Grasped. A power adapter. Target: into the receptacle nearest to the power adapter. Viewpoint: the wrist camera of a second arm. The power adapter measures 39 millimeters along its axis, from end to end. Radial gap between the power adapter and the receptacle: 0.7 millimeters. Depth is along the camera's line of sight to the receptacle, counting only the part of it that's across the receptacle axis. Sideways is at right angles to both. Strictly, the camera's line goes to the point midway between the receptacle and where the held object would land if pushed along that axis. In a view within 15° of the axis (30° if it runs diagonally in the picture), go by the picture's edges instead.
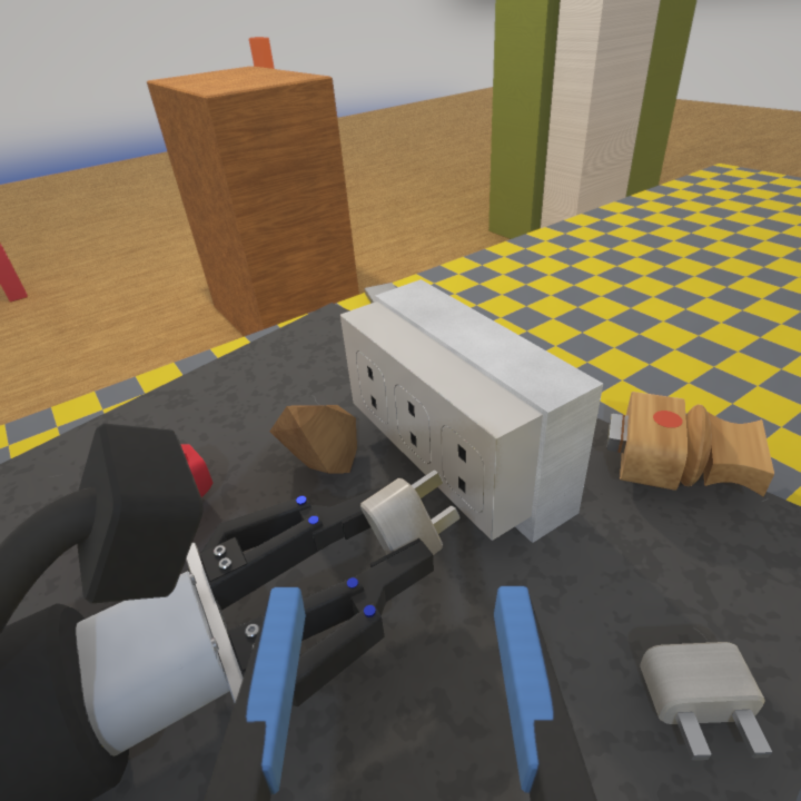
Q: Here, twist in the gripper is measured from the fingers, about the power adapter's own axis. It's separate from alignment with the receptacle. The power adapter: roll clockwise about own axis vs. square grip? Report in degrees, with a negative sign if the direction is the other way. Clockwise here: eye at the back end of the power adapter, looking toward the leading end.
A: -22
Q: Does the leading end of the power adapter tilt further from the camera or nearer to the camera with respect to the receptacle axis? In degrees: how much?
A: nearer, 9°
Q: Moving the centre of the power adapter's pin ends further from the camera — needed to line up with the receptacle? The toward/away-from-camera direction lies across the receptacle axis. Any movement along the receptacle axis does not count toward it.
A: yes
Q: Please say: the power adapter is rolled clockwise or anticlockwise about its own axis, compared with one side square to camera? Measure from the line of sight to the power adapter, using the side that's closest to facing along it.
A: clockwise
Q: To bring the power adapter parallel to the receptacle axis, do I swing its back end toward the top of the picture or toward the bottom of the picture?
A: up
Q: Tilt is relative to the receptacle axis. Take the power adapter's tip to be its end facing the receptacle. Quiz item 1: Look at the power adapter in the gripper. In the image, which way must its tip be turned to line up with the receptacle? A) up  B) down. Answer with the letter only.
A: B
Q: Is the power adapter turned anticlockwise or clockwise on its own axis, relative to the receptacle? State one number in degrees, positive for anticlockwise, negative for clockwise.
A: 22
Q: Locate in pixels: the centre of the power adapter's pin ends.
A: [447, 494]
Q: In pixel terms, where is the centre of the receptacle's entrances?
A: [461, 469]
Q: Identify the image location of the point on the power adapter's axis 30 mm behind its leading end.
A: [397, 529]
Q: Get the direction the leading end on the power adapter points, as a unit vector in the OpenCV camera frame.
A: [0.82, -0.51, 0.28]
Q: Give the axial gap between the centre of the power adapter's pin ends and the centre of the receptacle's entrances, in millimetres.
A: 14 mm
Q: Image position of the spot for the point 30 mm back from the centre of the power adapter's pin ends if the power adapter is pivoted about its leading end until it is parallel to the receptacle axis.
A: [395, 522]
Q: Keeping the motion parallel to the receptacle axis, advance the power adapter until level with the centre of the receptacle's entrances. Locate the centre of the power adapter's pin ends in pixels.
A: [471, 481]
